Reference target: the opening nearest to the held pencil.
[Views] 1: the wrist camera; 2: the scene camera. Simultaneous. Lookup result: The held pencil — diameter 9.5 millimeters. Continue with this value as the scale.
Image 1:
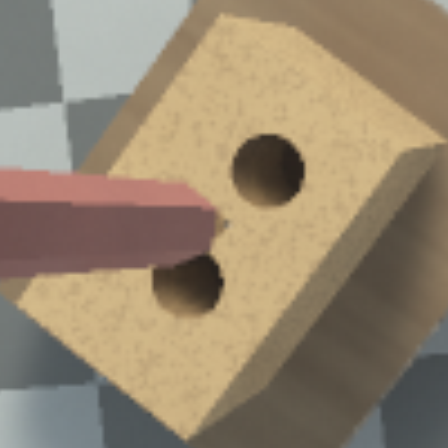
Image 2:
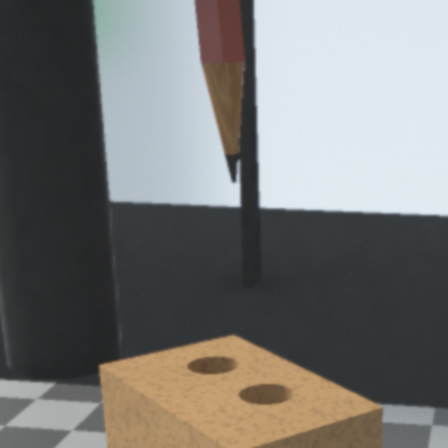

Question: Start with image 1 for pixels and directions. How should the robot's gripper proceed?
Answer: Tilt the held pencil's back end 4° down in the image, pivoting on its leading end. Shift the held pencil 3.0 mm left and 5.1 mm up in the image. Then push it straight in.
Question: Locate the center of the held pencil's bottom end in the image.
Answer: (226, 224)
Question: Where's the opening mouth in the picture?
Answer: (267, 171)
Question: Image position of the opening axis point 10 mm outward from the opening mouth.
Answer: (252, 174)
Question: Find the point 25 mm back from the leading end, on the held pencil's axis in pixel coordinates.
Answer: (174, 224)
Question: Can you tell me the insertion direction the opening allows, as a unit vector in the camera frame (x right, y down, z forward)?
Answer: [0.32, -0.06, 0.94]
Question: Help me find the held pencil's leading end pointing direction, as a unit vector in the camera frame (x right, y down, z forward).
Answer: [0.32, 0.00, 0.95]
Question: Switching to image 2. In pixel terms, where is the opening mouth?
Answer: (213, 365)
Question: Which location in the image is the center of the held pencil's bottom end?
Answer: (234, 182)
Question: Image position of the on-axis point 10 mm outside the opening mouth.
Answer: (211, 320)
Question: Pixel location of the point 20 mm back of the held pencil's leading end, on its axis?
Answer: (224, 76)
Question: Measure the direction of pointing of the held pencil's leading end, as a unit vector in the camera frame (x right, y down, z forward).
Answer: [0.04, 0.93, 0.35]
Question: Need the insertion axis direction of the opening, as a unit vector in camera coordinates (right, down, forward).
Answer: [-0.02, 0.93, 0.37]
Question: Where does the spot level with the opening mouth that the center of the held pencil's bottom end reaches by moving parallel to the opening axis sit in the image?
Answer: (240, 362)
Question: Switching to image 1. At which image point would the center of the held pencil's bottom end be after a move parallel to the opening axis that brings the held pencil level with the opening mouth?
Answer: (287, 207)
